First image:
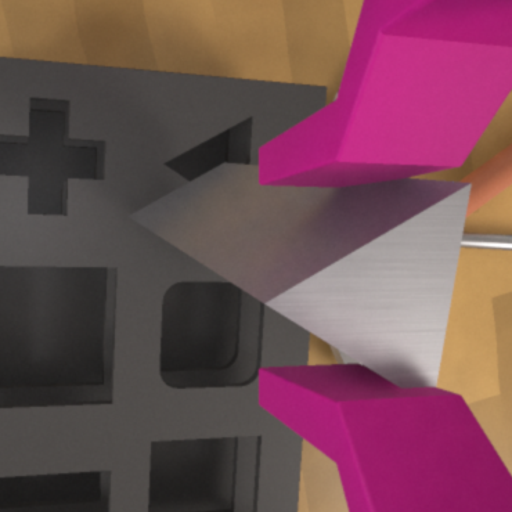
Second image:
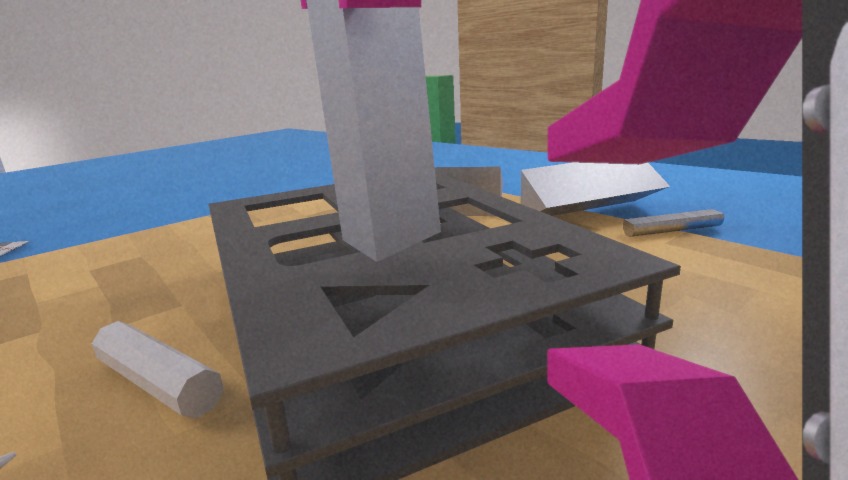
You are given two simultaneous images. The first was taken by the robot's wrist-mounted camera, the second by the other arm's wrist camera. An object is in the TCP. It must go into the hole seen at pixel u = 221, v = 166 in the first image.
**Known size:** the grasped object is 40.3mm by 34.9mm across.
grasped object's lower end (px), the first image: [190, 217]
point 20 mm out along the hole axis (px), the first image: [242, 162]
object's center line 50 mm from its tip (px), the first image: [247, 241]
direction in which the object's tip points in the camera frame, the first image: [-0.20, -0.21, 0.96]
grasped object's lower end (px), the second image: [387, 243]
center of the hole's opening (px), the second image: [368, 300]
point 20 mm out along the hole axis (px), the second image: [362, 246]
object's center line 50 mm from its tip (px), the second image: [369, 108]
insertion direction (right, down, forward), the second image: [0.06, 0.94, 0.35]
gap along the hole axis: 11.3 mm
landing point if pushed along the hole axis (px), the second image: [389, 270]
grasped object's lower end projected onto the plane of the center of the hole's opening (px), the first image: [180, 216]
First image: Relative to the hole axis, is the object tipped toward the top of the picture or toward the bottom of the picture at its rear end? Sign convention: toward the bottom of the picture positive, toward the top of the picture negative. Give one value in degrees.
+6
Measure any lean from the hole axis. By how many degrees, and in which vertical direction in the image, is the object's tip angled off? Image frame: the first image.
6° up
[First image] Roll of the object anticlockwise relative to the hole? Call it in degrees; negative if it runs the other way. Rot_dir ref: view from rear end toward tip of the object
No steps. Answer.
+1
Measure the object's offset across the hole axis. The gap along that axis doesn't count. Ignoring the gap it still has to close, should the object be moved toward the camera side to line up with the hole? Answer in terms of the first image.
No
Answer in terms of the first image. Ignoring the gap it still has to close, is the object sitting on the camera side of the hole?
Yes
